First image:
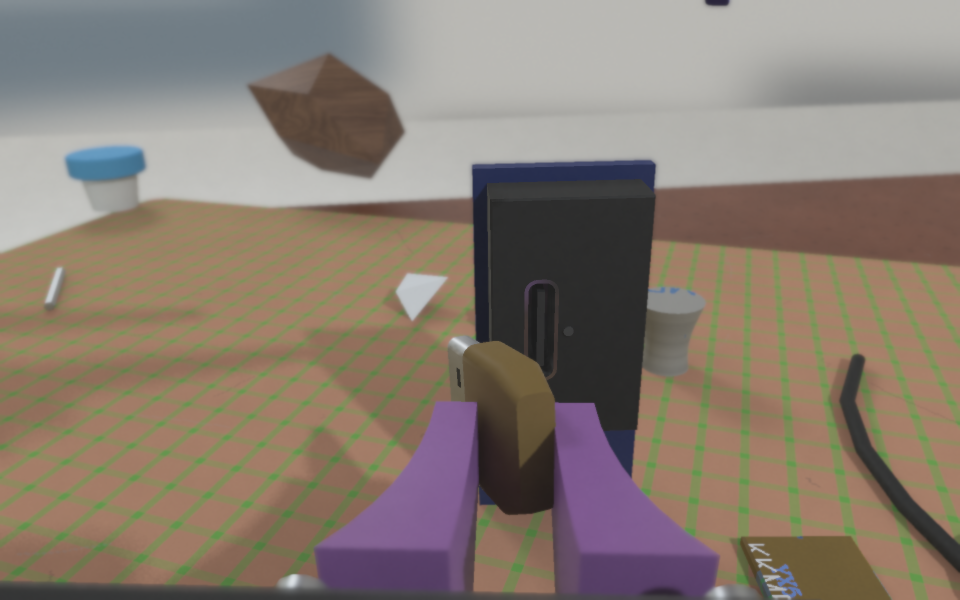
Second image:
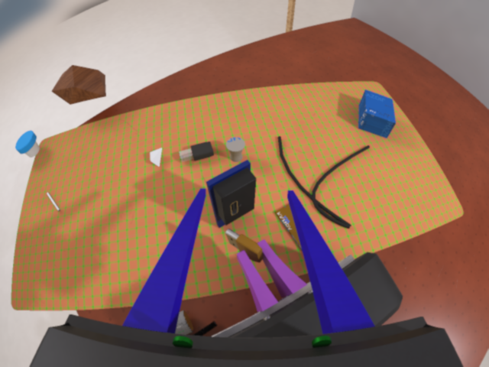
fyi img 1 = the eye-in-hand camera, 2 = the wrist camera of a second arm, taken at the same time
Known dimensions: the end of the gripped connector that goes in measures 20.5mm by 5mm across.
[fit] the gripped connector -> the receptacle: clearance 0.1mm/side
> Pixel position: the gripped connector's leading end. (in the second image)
(229, 236)
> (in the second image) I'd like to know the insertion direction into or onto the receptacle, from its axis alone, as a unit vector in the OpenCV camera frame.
[-0.55, -0.73, 0.42]
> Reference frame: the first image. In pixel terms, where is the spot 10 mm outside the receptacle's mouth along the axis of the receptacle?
(547, 354)
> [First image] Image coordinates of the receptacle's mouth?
(541, 331)
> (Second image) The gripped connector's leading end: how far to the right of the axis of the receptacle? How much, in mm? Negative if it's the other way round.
-16
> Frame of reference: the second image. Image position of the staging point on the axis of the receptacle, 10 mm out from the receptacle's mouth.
(241, 217)
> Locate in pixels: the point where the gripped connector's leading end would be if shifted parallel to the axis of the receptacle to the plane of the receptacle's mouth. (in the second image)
(218, 219)
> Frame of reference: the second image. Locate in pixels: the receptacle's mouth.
(234, 208)
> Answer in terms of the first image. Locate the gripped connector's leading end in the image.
(463, 391)
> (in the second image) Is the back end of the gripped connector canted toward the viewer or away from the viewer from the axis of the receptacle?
Toward
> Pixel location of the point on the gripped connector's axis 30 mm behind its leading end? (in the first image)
(536, 452)
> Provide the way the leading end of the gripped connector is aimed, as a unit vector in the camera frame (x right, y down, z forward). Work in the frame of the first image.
[-0.36, -0.17, 0.92]
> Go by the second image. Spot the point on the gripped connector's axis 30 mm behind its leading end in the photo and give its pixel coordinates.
(260, 255)
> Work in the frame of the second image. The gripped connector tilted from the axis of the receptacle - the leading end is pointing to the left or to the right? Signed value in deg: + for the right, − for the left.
-21
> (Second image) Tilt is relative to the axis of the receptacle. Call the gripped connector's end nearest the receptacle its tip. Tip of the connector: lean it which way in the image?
Right
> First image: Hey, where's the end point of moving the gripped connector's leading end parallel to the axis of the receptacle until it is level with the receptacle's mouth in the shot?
(462, 347)
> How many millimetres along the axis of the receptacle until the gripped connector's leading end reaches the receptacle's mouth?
17 mm
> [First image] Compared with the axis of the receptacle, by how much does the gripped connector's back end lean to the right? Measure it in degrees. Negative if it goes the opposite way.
21
